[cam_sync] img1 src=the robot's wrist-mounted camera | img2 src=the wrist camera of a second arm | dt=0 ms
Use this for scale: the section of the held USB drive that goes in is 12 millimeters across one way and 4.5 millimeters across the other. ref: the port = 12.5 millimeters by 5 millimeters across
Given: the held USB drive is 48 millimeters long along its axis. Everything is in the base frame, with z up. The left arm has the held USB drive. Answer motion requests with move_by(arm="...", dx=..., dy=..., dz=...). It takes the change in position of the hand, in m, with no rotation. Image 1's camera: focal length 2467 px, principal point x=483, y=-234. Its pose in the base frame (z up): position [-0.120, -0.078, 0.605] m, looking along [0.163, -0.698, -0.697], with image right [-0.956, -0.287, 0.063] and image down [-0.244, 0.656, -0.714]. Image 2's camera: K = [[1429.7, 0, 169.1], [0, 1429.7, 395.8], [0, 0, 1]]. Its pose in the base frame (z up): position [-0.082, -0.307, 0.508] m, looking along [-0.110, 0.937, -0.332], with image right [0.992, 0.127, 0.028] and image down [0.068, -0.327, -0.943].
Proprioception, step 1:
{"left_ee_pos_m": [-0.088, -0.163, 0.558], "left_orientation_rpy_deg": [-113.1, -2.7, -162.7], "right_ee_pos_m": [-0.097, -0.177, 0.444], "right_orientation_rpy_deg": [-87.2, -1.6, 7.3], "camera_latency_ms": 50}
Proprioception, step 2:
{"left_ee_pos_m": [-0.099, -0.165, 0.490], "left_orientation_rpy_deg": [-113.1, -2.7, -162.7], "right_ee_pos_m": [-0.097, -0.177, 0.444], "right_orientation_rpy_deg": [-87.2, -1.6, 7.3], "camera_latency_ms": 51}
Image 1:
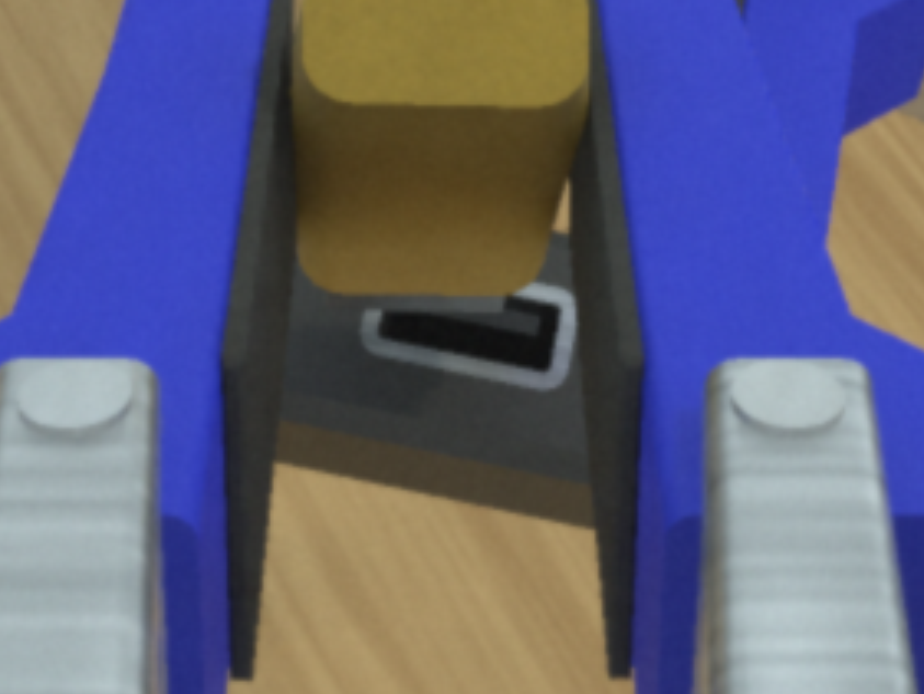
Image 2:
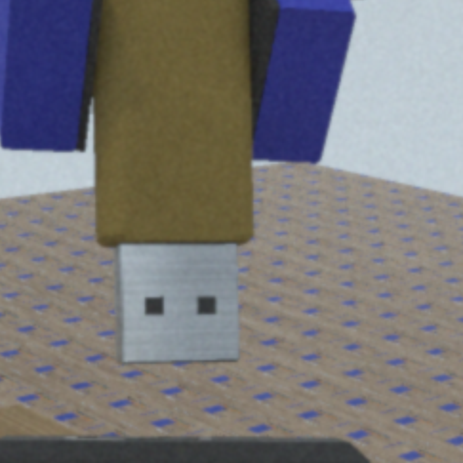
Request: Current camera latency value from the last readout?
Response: 51 ms

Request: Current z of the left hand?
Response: 0.490 m
